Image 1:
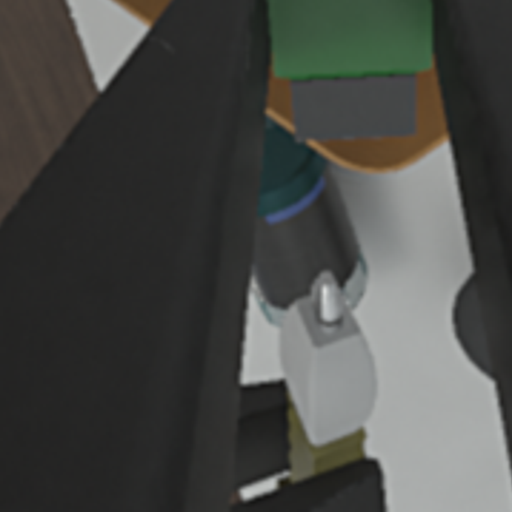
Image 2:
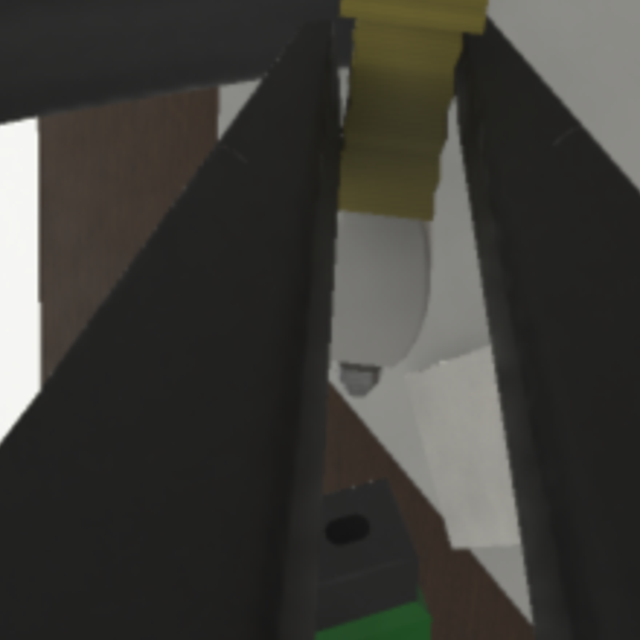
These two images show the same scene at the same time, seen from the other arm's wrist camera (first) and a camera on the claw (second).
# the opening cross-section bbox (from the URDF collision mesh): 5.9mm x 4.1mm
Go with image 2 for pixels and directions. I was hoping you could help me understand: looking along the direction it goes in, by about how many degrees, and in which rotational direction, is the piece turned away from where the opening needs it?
21° clockwise
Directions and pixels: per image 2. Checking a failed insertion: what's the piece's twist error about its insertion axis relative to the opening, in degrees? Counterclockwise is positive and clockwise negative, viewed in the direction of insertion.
-21°
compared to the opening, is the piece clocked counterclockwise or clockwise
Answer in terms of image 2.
clockwise
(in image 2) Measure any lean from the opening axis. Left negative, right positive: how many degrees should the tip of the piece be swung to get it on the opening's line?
6°
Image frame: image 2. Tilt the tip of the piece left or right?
Right
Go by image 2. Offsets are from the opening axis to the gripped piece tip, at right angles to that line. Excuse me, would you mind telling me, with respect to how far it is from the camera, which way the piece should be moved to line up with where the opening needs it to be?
Farther from the camera
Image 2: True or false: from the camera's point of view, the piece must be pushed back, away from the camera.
True
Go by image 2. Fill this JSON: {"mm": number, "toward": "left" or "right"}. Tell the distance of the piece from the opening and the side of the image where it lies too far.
{"mm": 0.9, "toward": "right"}
